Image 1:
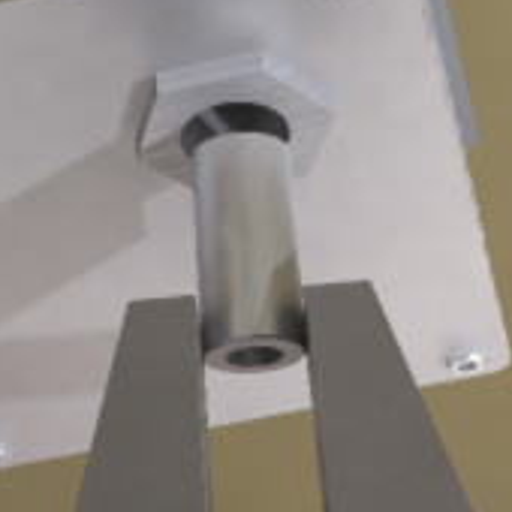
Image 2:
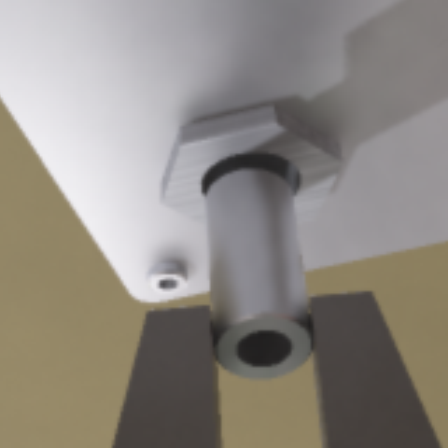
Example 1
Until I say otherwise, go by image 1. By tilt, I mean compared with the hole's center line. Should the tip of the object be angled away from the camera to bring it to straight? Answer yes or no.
yes

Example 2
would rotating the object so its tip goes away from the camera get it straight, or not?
yes

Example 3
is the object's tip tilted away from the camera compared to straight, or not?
no
